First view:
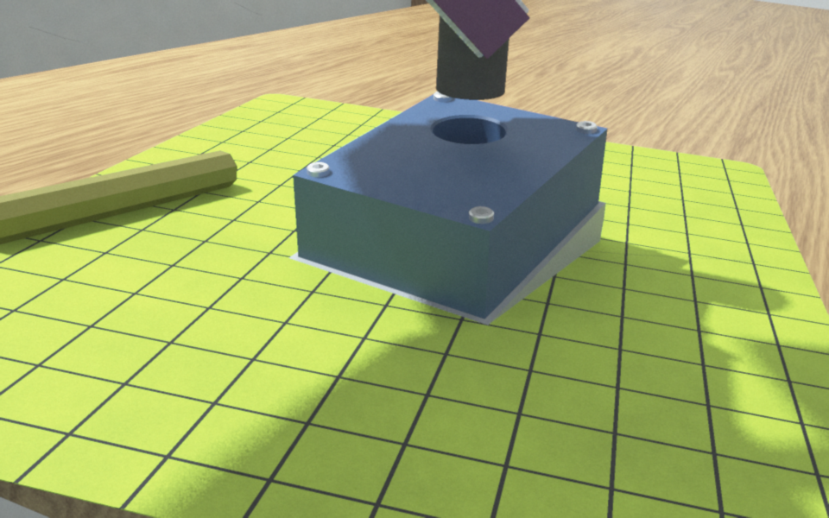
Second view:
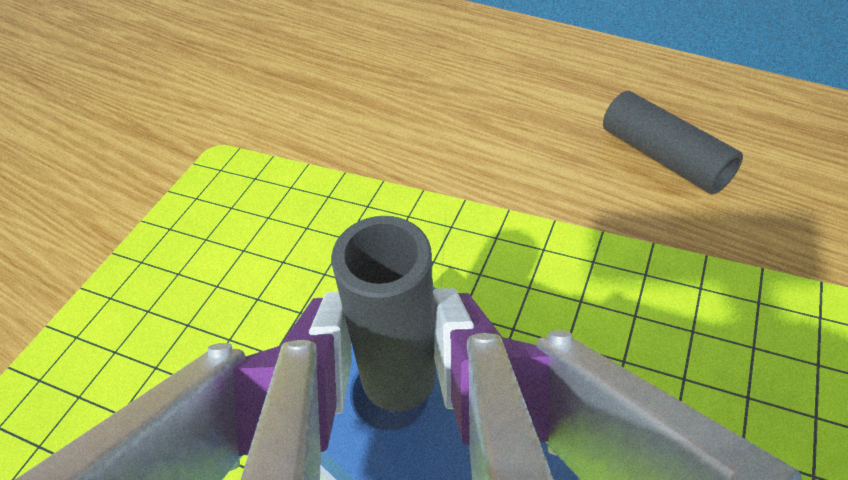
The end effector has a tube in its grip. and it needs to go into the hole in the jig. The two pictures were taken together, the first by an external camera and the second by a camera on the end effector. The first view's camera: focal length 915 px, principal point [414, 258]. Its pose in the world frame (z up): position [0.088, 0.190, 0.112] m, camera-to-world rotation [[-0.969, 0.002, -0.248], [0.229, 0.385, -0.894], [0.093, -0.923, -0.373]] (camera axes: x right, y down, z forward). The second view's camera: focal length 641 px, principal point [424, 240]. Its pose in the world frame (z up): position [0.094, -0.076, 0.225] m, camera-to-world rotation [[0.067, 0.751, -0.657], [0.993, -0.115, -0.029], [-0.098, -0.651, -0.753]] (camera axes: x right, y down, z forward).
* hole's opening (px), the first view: [469, 128]
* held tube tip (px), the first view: [470, 90]
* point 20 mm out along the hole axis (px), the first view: [471, 71]
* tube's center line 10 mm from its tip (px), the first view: [472, 59]
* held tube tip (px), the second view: [398, 375]
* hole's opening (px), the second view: [390, 391]
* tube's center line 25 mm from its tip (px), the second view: [393, 336]
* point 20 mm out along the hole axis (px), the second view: [389, 366]
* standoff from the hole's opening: 15 mm
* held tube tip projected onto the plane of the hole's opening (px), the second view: [398, 393]
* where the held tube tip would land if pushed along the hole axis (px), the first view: [468, 132]
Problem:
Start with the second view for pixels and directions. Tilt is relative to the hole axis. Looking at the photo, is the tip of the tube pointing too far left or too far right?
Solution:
It's pointing too far right.
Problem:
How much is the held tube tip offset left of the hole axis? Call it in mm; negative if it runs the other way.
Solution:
-3
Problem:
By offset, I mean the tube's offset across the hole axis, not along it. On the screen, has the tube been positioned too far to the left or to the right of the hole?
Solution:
It has been positioned too far to the right.
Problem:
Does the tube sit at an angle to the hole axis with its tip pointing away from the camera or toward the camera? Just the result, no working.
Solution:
toward
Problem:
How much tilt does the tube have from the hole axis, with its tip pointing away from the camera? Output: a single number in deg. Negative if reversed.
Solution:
-2.3
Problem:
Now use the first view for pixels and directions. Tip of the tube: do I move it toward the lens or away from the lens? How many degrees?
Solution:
Away from the lens, 3.7°
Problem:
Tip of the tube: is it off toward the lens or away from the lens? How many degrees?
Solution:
Toward the lens, 3.7°
